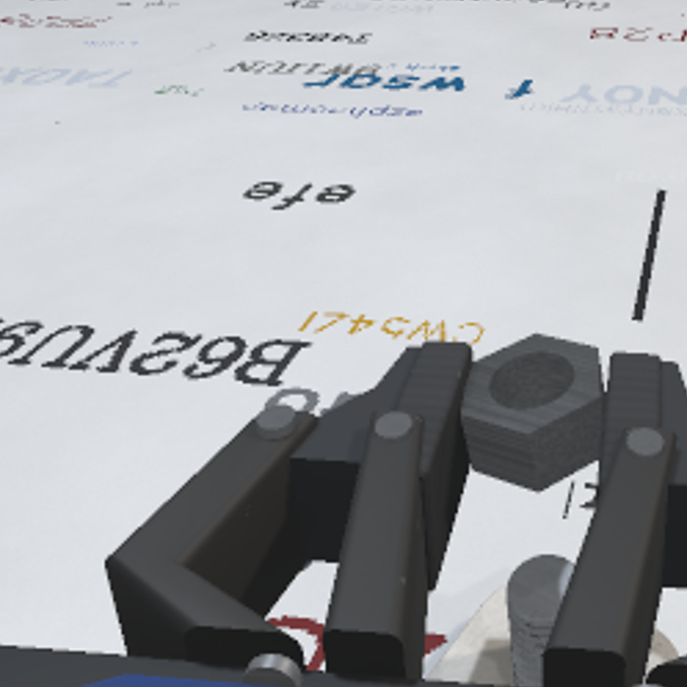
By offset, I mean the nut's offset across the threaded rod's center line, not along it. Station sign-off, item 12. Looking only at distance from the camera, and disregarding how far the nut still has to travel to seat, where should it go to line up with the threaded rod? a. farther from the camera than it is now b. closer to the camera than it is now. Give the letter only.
b
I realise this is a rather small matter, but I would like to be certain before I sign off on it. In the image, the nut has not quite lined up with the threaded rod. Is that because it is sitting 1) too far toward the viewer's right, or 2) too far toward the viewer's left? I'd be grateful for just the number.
1
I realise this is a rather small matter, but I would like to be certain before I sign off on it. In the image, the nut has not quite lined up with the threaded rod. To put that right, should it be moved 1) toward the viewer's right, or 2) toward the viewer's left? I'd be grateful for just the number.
2
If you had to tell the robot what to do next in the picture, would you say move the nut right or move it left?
I'd say move it left.
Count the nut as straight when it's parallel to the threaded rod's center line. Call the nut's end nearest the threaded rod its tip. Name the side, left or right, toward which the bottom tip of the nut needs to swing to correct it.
left
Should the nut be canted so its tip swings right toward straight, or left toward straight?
Left
